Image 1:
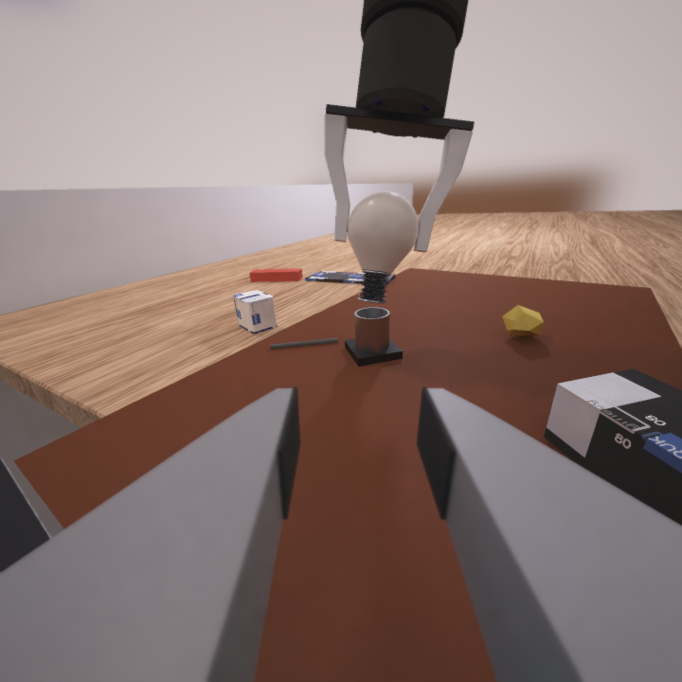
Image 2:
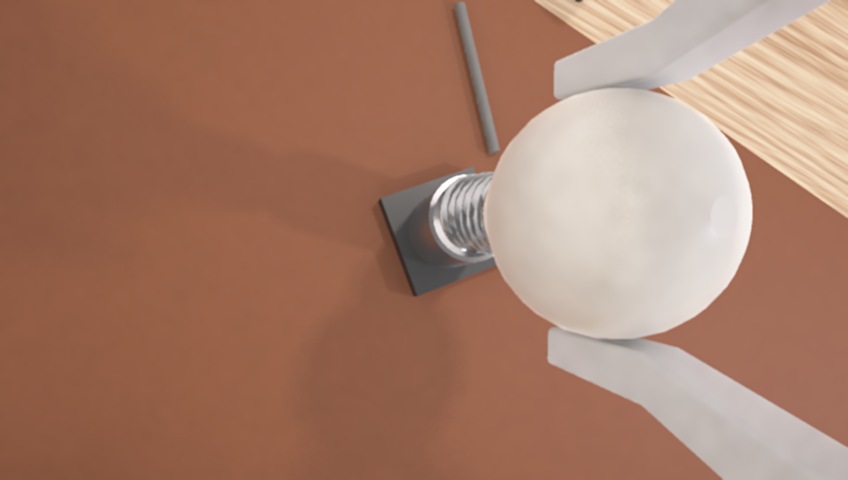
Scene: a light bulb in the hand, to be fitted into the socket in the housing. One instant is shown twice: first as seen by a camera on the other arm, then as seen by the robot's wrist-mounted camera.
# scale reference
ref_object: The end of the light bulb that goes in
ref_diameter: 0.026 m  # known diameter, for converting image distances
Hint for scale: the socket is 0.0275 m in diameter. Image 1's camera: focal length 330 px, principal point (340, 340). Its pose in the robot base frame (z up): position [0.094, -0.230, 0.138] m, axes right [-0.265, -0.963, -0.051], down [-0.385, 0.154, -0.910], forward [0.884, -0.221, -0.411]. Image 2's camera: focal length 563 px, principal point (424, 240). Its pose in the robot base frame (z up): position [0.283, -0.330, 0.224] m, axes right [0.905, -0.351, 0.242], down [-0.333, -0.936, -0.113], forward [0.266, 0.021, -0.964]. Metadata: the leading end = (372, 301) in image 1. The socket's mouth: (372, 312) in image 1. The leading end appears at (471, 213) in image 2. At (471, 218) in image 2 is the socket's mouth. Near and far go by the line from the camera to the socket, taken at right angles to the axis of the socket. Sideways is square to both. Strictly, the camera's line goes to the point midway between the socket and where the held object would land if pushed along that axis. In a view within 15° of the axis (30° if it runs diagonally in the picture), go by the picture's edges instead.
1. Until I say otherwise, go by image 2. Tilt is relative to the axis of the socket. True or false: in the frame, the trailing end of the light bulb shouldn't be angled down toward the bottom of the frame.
True

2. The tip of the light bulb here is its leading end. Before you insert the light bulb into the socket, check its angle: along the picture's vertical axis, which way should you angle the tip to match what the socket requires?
Down

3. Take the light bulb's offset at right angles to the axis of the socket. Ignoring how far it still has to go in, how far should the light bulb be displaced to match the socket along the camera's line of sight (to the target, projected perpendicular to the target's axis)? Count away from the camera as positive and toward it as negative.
+4 mm

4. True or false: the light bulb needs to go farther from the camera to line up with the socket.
True

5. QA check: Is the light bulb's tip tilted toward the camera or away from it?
The tip is tilted 9° toward the camera.

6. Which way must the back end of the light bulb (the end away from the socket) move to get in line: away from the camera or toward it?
Toward it
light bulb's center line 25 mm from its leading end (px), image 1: (376, 272)
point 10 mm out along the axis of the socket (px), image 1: (371, 302)
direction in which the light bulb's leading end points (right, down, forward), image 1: [-0.13, 0.97, 0.19]
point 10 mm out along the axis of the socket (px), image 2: (481, 213)
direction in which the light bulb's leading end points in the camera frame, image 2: [-0.47, -0.05, 0.88]
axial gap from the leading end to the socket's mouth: 11 mm
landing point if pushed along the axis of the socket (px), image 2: (460, 218)
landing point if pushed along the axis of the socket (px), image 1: (372, 314)
